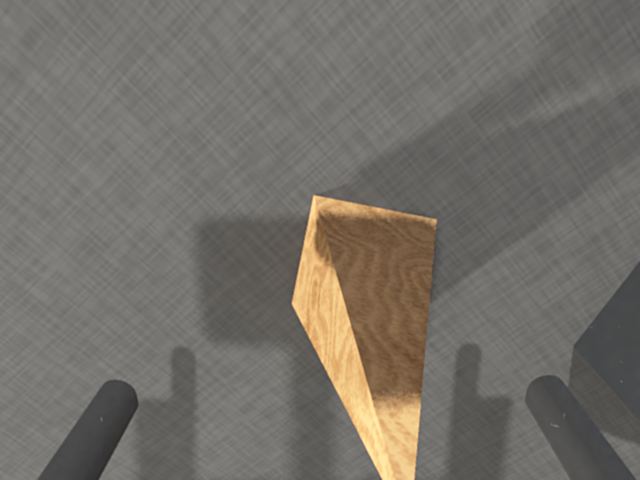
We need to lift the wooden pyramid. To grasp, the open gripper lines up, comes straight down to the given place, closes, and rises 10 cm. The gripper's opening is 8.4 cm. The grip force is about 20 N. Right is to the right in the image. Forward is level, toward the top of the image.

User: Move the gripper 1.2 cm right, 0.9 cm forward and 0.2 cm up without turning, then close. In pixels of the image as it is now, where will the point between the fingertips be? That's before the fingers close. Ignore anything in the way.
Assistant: [389, 370]

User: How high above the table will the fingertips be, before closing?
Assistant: 4.9 cm

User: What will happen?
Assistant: It's held firmly, and lifts cleanly.

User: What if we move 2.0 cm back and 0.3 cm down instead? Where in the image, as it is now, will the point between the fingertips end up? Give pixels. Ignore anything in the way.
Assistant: [329, 451]
